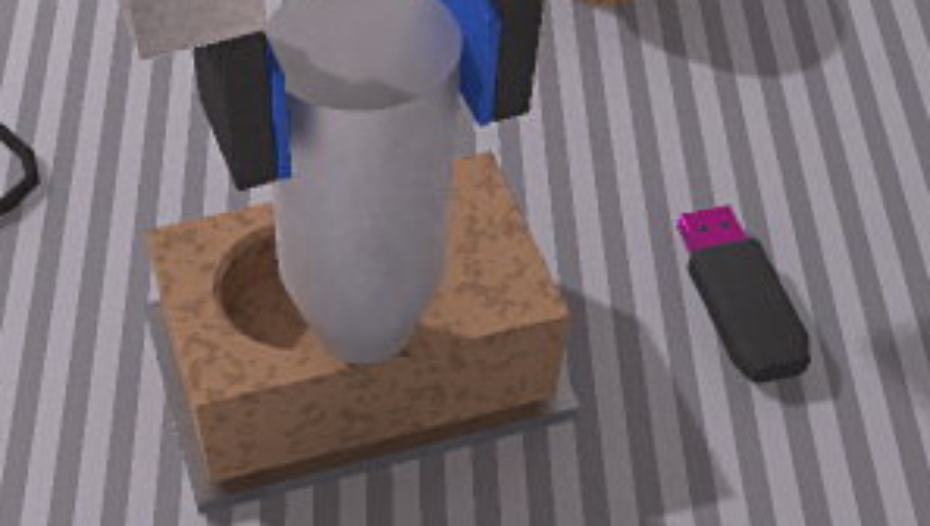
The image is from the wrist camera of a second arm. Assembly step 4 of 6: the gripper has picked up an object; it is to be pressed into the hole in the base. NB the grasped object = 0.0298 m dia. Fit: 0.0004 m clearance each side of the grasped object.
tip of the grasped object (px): [363, 326]
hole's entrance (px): [296, 283]
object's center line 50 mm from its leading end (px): [361, 117]
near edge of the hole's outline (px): [298, 344]
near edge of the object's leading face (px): [365, 364]
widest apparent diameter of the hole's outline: 155 px
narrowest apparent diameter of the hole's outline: 118 px
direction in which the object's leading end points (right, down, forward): [0.04, 0.53, 0.85]
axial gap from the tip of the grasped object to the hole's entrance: 5.0 mm
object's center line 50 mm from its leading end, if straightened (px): [360, 122]
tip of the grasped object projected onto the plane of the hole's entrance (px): [363, 342]

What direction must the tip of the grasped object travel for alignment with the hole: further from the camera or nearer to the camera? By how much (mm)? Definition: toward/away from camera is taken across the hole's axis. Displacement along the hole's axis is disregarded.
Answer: further, 15.5 mm
